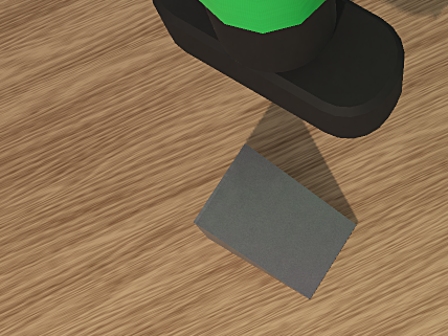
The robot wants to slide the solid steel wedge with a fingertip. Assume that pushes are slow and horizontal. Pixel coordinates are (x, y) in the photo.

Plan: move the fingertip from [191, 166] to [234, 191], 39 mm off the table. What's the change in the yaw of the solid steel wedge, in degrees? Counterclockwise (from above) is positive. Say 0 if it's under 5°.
0
